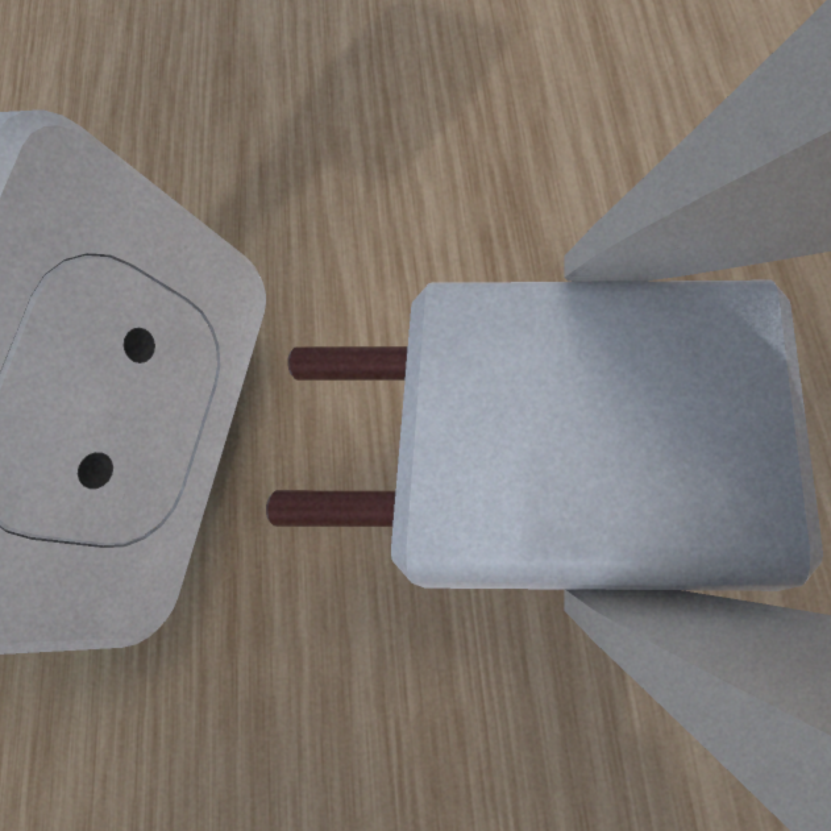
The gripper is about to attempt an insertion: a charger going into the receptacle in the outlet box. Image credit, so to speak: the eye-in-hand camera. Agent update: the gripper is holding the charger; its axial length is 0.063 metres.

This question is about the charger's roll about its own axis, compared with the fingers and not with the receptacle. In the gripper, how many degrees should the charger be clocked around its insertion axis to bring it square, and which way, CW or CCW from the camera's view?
18° CCW
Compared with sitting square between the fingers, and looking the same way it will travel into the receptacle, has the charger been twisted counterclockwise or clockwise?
clockwise
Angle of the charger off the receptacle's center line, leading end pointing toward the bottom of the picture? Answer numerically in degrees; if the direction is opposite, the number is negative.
7
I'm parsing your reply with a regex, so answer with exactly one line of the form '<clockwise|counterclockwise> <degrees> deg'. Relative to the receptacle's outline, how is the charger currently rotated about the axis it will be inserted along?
clockwise 3 deg
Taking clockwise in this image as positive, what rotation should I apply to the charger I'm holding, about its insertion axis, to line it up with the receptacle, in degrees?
-3°
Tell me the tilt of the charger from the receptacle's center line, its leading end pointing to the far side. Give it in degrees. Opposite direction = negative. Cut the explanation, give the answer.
-14
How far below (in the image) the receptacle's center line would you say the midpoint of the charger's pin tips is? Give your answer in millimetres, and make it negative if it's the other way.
0.9
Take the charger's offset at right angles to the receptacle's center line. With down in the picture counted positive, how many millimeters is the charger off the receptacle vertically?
0.9 mm
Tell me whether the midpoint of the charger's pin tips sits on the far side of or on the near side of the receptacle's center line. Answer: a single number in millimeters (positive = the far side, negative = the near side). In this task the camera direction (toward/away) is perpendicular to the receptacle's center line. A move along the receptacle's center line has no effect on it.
-3.1
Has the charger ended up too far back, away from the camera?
No
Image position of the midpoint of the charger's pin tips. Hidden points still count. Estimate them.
(283, 433)
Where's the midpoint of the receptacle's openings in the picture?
(118, 406)
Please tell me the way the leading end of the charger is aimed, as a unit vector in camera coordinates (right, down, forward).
[-1.00, 0.00, 0.03]
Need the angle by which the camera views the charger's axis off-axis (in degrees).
66°
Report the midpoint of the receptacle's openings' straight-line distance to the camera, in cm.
10.8 cm
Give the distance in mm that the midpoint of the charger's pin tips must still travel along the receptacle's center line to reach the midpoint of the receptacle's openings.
30.8 mm
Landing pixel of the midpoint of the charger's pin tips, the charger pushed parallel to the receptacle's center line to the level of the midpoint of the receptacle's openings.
(96, 410)
